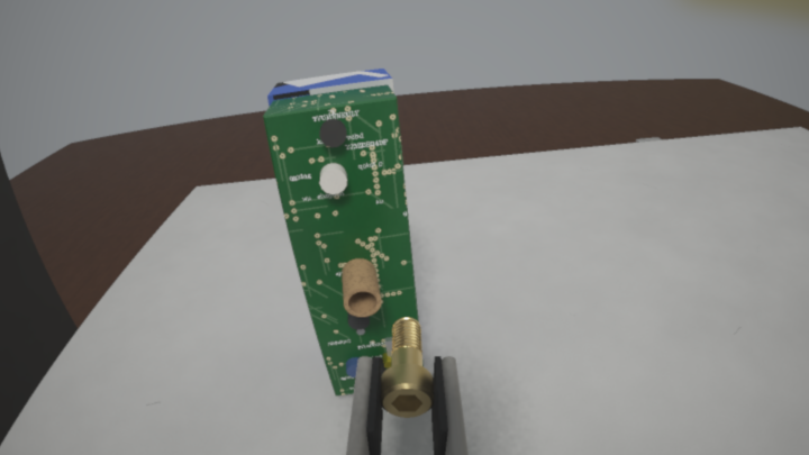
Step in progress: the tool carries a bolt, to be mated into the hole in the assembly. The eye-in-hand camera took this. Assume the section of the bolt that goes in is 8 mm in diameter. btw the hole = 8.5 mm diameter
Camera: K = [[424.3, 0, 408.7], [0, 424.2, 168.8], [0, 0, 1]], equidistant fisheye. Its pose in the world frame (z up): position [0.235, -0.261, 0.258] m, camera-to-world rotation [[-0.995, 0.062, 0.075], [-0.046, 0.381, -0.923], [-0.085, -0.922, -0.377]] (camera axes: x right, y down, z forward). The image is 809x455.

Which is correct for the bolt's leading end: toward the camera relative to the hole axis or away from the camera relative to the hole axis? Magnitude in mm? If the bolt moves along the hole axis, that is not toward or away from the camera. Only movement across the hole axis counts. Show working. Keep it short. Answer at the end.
Tip at [406, 327], hole at [362, 302]
Gap along the axis ≈ 10.9 mm
Pushed straight in, it lands at [400, 303]
Its miss has a component of 7.4 px away from the camera
Scale that way ≈ 2.58 px/mm
Offset = 7.4 / 2.58 = 2.9 mm
=> away, 2.9 mm

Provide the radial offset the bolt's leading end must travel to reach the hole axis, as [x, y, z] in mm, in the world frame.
[10.8, 2.4, 2.7]

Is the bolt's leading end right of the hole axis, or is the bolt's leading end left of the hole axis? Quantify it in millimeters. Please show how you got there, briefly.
Tip at [406, 327], hole at [362, 302]
Gap along the axis ≈ 10.9 mm
Pushed straight in, it lands at [400, 303]
Its miss has a component of 37.4 px right
Scale that way ≈ 3.39 px/mm
Offset = 37.4 / 3.39 = 11.0 mm
=> right, 11.0 mm

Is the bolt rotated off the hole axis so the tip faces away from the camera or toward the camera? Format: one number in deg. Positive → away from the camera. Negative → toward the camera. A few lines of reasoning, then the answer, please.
Tip at [406, 327]
20 mm back along its center line: [407, 379]
If it were straight, that would be at [420, 381]
The difference has a component of 3.4 px toward the camera
At about 2.55 px/mm, that's 3.4 / 2.55 = 1.3 mm
Its rear end leans asin(1.3 / 20) = 4° that way, so its tip points away from the camera
=> +4

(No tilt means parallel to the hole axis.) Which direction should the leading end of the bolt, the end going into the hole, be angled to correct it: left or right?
left

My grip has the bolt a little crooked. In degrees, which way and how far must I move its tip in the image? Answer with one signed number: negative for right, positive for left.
9°

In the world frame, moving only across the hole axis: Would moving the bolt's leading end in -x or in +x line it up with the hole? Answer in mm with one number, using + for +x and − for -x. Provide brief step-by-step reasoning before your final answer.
Move right ≈ -11.0 mm, along [-0.98, -0.21, 0.02]
Move away from the camera ≈ -2.9 mm, along [-0.02, 0.00, -1.00]
x: -11.0 × -0.98 + -2.9 × -0.02 = 10.8 mm
=> +10.8

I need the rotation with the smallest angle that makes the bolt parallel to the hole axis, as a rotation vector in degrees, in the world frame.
[-4, -1, 9]

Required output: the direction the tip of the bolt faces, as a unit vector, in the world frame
[0.06, -1.00, -0.06]

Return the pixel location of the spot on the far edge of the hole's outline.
[365, 313]

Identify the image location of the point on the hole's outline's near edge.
[360, 291]

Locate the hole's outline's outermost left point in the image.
[348, 305]

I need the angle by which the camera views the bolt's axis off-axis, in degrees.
40 degrees

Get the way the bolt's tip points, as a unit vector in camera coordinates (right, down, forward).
[-0.01, -0.32, 0.95]
